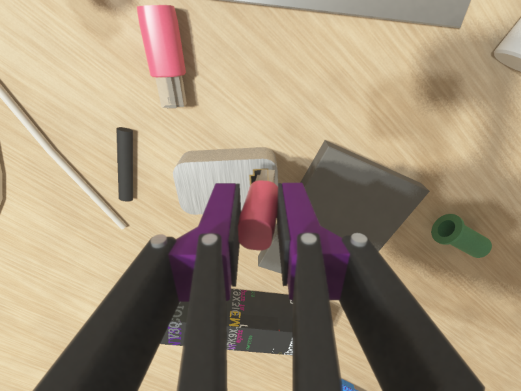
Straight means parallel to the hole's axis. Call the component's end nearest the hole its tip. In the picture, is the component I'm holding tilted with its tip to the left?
No
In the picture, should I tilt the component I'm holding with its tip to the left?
Yes
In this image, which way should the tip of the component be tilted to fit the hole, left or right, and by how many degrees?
Left, 9 degrees
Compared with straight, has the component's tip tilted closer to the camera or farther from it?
Closer to the camera.
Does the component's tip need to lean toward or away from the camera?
It needs to lean away from the camera.
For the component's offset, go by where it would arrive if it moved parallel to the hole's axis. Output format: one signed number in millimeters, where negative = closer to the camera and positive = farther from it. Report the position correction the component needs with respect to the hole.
6
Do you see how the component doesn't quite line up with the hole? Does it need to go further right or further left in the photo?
It needs to go further left.
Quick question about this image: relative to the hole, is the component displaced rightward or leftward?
It's displaced rightward.
